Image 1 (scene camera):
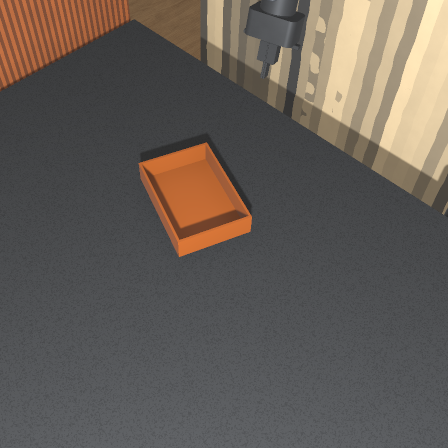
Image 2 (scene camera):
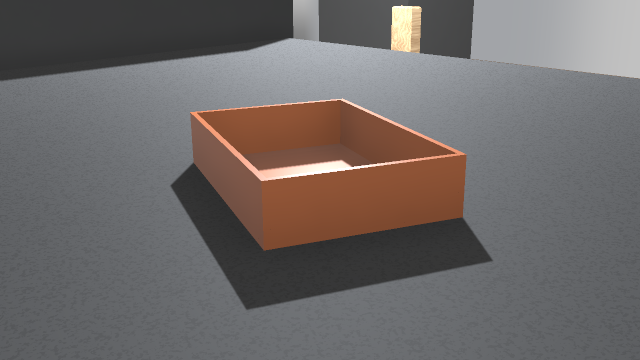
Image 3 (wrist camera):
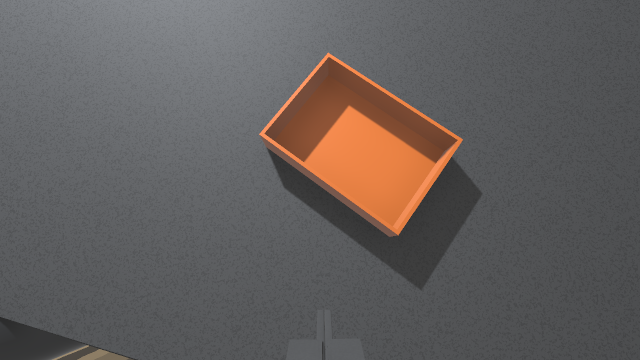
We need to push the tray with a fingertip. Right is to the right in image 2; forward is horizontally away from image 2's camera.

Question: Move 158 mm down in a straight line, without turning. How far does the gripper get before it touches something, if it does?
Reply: All the way
